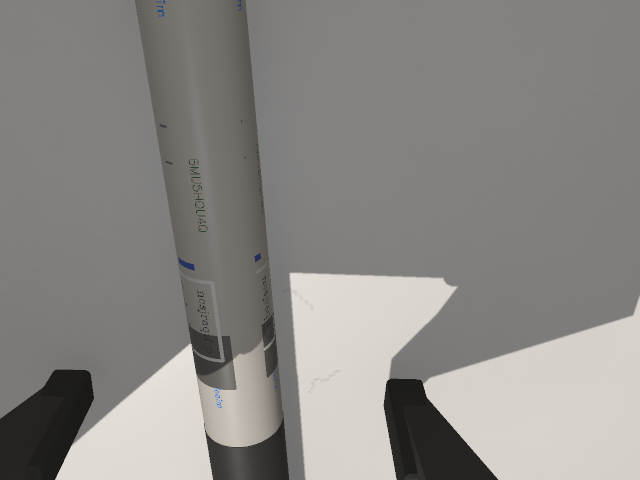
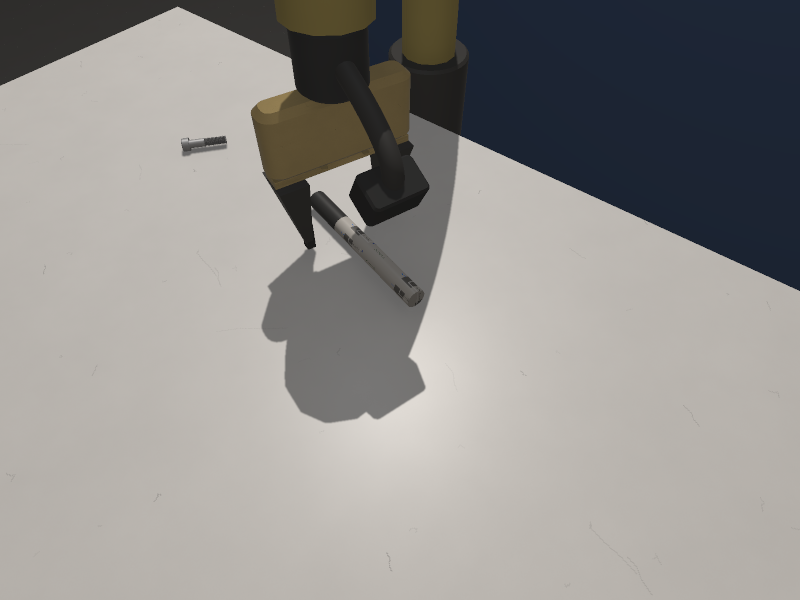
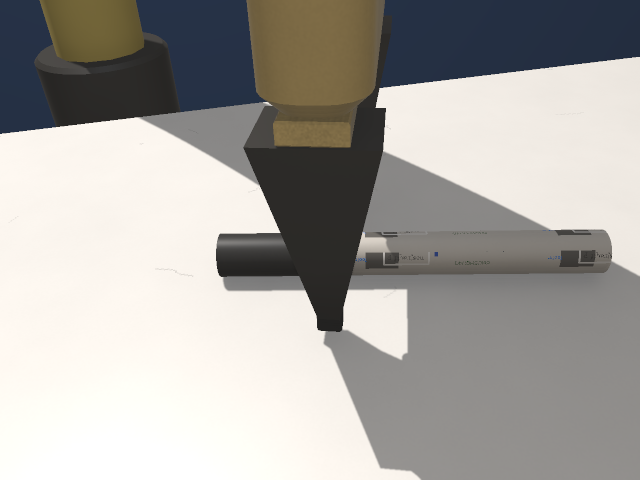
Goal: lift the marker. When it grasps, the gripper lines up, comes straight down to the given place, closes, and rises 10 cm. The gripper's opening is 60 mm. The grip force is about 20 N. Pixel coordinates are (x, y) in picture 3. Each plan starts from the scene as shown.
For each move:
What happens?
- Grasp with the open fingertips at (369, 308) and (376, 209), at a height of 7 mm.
It's held firmly, and lifts cleanly.
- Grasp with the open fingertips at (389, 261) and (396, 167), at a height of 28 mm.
The fingers miss it, and close on air.
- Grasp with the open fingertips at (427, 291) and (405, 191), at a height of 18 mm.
The fingers miss it, and close on air.
